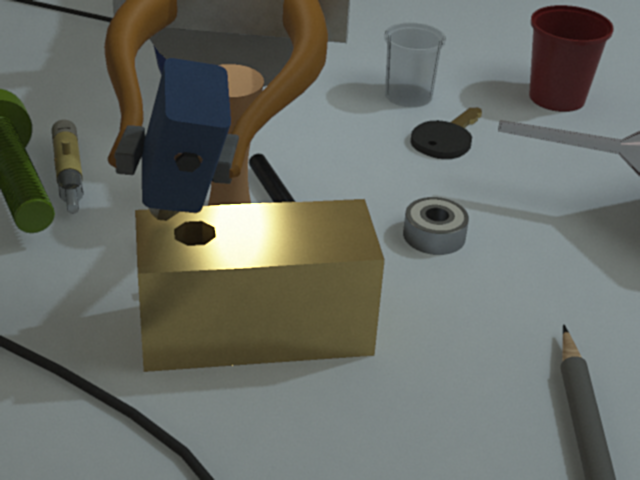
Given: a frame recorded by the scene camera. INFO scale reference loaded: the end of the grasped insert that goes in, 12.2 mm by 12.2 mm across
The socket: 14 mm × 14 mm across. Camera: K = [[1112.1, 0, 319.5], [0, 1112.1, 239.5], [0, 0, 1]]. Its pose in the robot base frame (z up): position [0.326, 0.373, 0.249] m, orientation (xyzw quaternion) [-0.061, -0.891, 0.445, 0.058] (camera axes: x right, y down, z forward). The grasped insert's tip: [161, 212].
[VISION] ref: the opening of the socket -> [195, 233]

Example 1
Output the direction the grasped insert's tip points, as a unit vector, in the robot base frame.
[0.21, -0.25, -0.95]
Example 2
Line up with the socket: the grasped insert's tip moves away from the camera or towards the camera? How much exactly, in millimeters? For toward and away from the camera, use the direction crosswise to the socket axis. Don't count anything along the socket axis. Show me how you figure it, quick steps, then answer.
Tip at [161, 212], socket at [195, 233]
Gap along the axis ≈ 3.4 mm
Pushed straight in, it lands at [162, 220]
Its miss has a component of 13.7 px away from the camera
Scale that way ≈ 1.74 px/mm
Offset = 13.7 / 1.74 = 7.9 mm
Answer: Towards, 7.9 mm
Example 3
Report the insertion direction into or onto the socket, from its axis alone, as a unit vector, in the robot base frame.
[0.00, 0.00, -1.00]
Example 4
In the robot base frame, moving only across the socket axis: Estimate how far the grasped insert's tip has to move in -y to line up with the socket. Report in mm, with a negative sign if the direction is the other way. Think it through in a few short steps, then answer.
Move right ≈ 10.9 mm, along [-1.00, 0.04, 0.00]
Move away from the camera ≈ -7.9 mm, along [-0.04, -1.00, 0.00]
y: 10.9 × 0.04 + -7.9 × -1.0 = 8.3 mm
Answer: -8.3
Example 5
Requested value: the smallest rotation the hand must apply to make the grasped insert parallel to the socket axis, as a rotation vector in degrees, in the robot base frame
[14, 12, 0]
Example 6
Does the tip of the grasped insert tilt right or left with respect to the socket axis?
Left
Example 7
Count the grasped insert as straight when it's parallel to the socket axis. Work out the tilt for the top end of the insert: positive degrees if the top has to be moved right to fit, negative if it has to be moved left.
-13°
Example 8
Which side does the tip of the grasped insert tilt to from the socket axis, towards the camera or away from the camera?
Away
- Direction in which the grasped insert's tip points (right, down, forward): [-0.29, 0.62, 0.73]
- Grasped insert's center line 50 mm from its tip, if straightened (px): [156, 81]
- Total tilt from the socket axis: 19°
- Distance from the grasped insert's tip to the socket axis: 13.4 mm
